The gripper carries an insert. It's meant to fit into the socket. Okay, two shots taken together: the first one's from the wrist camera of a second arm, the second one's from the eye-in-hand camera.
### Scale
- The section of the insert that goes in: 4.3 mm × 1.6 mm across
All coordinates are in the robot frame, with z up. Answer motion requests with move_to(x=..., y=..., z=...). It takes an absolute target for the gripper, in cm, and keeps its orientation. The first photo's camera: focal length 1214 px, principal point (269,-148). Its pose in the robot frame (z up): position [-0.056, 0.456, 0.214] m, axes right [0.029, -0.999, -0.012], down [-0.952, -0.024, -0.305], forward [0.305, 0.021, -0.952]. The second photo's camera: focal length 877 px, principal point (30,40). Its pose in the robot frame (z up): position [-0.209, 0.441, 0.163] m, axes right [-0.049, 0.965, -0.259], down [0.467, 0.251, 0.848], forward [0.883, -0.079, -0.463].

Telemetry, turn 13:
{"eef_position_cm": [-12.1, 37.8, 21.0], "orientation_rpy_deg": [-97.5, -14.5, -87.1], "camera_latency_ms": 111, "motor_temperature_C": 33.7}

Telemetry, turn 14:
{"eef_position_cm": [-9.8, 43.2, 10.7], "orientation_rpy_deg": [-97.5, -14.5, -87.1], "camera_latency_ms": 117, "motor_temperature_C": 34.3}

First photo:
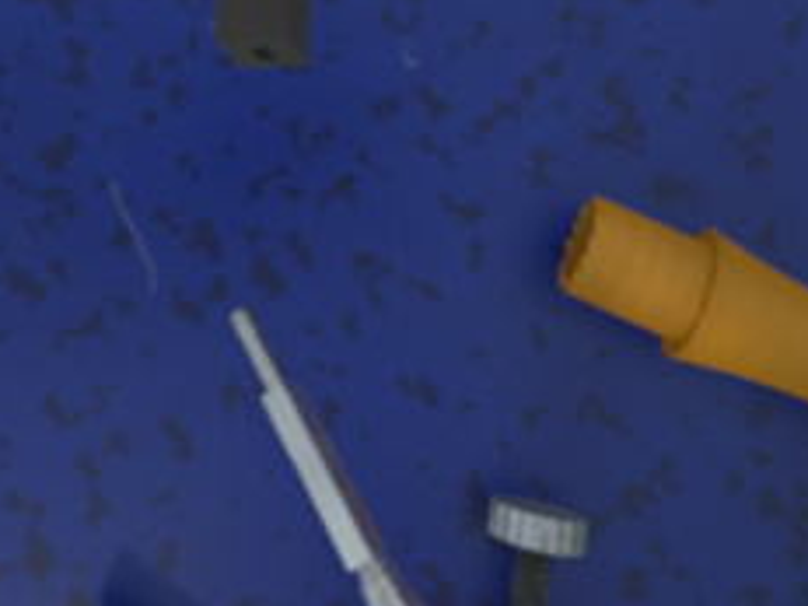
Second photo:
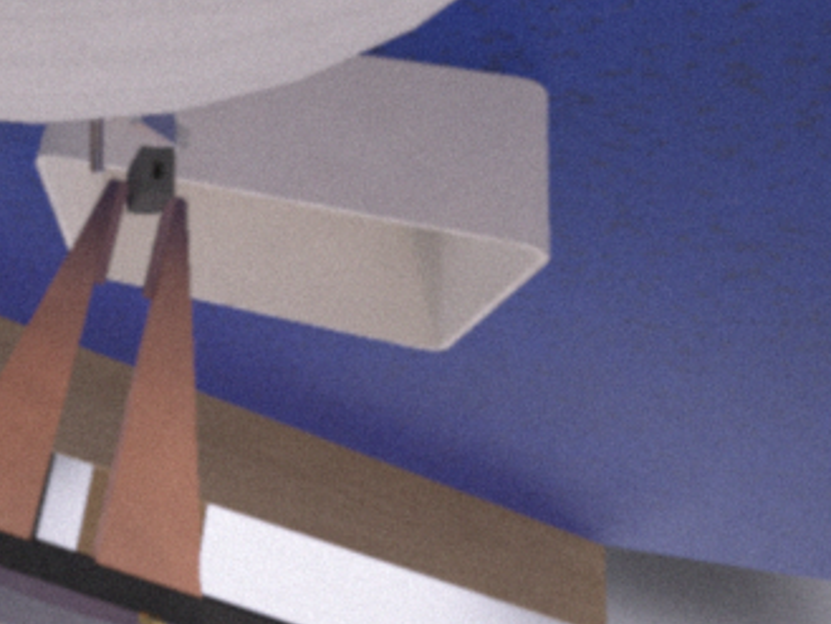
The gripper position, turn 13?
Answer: [-12.1, 37.8, 21.0]
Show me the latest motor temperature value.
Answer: 34.3 C
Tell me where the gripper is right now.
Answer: [-9.8, 43.2, 10.7]
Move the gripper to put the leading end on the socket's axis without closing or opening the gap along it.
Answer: move_to(x=-9.8, y=43.1, z=10.8)
